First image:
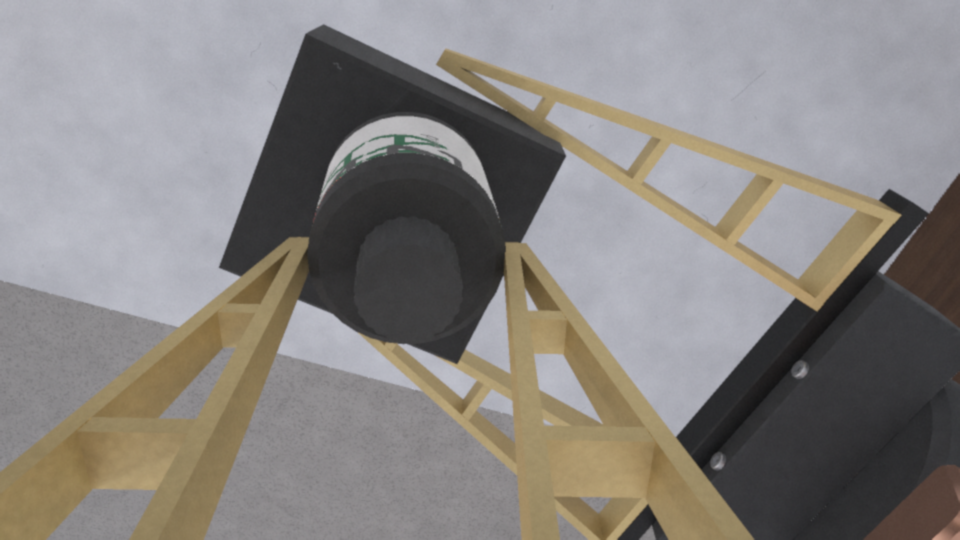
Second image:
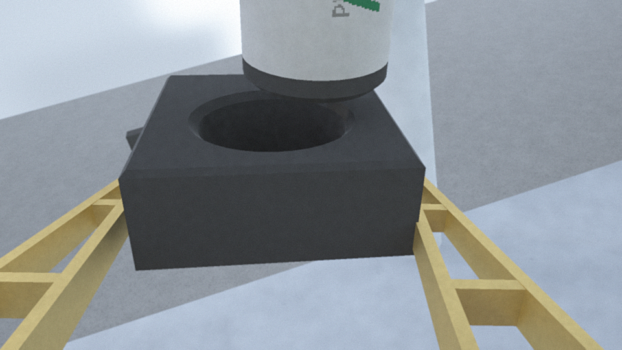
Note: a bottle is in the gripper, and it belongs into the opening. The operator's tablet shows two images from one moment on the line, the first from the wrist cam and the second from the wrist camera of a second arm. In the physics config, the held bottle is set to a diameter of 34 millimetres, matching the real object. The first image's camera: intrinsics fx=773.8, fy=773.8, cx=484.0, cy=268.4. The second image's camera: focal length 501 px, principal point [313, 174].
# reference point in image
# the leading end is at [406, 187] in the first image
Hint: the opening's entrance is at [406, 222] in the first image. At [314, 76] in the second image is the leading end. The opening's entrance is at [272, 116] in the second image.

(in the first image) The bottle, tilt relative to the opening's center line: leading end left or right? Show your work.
Leading end at [406, 187]
50 mm back along its center line: [408, 288]
If it were straight, that would be at [381, 279]
The difference has a component of 28.8 px right
At about 6.38 px/mm, that's 28.8 / 6.38 = 4.5 mm
Its back end leans asin(4.5 / 50) = 5° that way, so its leading end points left
Answer: left
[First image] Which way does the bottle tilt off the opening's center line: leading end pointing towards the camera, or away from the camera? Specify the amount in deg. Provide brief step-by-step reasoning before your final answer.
Leading end at [406, 187]
50 mm back along its center line: [408, 288]
If it were straight, that would be at [381, 279]
The difference has a component of 2.9 px away from the camera
At about 5.79 px/mm, that's 2.9 / 5.79 = 0.5 mm
Its back end leans asin(0.5 / 50) = 1° that way, so its leading end points towards the camera
Answer: 1 degree towards
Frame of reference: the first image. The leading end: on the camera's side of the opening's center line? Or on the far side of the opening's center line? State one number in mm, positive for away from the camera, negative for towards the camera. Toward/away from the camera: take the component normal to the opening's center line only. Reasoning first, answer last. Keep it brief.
The first image: leading end at [406, 187], opening at [406, 222]
The second image: leading end at [314, 76], opening at [272, 116]
Let g be the gap along the axis, d the offset away from the first image's camera, and s the offset to the right in the first image
s ≈ -1.9 mm
In the first image it looks -7.4 mm out along the axis: 0.34 g + 0.94 d + 0.01 s = -7.4
In the second image it looks 9.4 mm out along the axis: 0.93 g - 0.07 d - 0.36 s = 9.4
Solving: g = 8.5 mm, d = -10.9 mm
Answer: -10.9
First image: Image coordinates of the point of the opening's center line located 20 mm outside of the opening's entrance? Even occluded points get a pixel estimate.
[398, 254]
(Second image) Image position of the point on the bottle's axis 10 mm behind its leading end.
[316, 35]
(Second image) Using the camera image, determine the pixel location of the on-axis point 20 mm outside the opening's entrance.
[270, 31]
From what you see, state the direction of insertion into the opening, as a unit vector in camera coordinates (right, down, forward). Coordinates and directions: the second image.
[-0.01, 0.88, 0.47]
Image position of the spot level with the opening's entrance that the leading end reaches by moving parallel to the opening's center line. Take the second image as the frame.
[314, 109]
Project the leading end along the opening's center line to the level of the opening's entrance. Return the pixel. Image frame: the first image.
[409, 176]
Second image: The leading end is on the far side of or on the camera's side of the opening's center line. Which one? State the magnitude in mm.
4.4 mm to the far side
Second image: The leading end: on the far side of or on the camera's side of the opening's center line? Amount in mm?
4.4 mm to the far side
